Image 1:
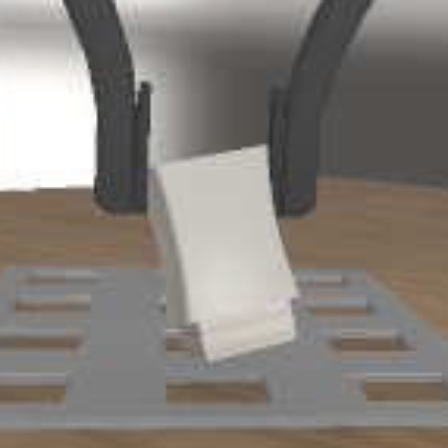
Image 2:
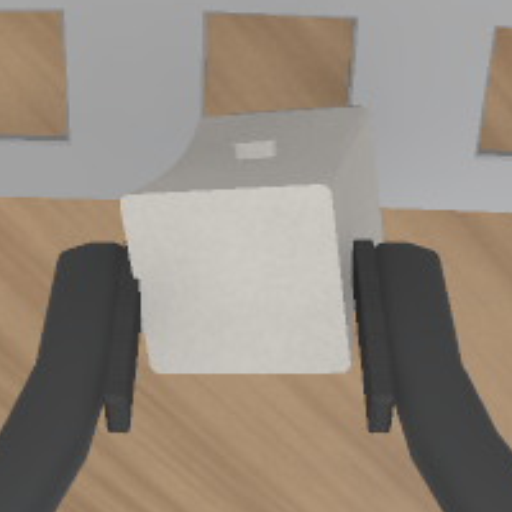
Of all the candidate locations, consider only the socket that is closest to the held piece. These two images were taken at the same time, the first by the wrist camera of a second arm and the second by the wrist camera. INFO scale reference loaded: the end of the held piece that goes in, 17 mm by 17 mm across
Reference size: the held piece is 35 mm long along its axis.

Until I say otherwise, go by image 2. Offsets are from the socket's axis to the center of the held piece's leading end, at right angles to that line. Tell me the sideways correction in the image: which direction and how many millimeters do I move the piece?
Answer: Left, 3 mm
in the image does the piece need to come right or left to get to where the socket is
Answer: left
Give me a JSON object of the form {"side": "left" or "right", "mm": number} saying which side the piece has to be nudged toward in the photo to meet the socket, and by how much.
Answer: {"side": "left", "mm": 3}
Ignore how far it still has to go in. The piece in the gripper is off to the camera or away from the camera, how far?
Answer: Away from the camera, 8 mm.
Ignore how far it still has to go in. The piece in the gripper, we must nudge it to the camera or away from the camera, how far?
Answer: To the camera, 8 mm.
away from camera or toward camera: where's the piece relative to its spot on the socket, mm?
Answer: away from camera, 8 mm
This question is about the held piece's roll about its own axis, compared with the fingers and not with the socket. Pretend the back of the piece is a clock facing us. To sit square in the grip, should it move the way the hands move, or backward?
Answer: It should move the way the hands move, 8°.
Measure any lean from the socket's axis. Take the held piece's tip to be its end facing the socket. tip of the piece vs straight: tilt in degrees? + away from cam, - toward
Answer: +11°
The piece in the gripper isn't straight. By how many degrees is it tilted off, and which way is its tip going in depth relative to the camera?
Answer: 11°, tip away from the camera
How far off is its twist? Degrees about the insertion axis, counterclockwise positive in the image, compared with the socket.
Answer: +11
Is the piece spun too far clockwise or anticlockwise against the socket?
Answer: anticlockwise
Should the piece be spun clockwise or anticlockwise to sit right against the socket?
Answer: clockwise
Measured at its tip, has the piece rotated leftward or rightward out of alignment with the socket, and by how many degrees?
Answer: Rightward, 12°
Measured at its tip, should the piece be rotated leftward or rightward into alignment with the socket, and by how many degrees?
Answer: Leftward, 12°
